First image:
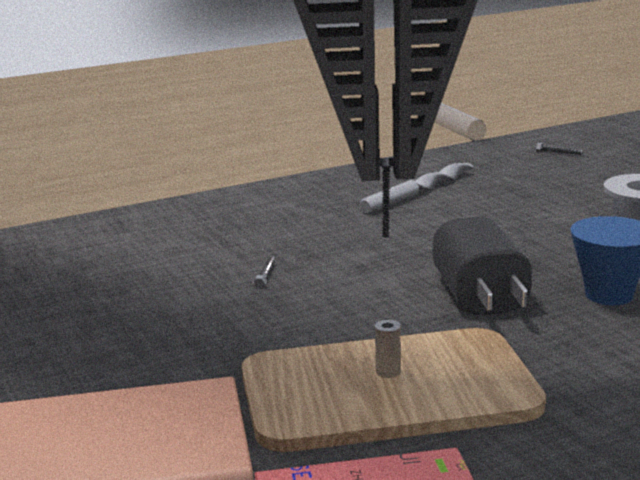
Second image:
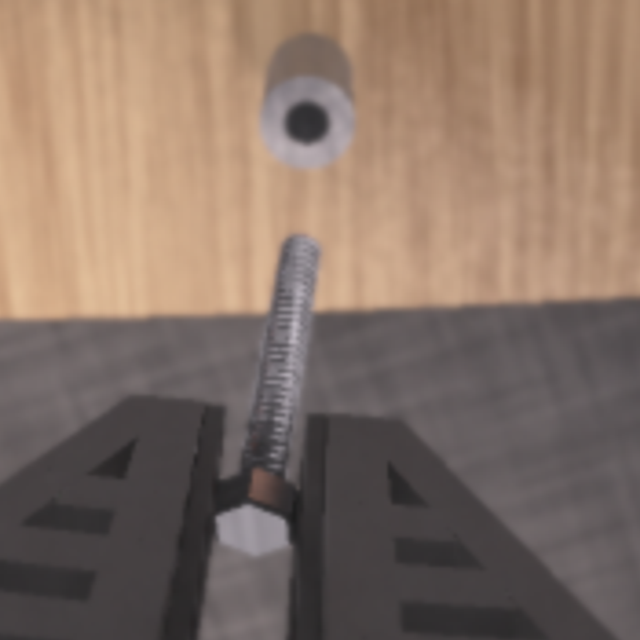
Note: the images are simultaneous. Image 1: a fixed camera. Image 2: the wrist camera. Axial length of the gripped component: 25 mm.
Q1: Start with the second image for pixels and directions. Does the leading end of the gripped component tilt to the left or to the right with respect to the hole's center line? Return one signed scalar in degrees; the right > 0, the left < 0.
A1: +4

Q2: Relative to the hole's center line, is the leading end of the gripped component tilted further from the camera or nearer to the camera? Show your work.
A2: If it were straight, the gripped component would be seen about 20° from end-on
It's seen about 42° from end-on
Its back end leans 42 - 20 = 22° further from the camera, so its leading end points nearer to the camera
Answer: Nearer
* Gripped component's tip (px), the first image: (385, 238)
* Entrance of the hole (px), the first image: (387, 325)
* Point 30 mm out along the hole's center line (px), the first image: (386, 238)
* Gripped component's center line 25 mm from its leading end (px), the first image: (386, 158)
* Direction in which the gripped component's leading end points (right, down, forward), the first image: [-0.01, 1.00, 0.00]
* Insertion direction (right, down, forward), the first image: [0.04, 0.93, 0.36]
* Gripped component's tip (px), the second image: (301, 248)
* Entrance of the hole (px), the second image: (306, 123)
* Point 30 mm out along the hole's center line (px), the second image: (299, 242)
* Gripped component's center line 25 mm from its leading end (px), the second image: (252, 529)
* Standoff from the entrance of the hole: 29.6 mm
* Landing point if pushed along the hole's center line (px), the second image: (308, 129)
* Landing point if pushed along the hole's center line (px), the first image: (387, 324)
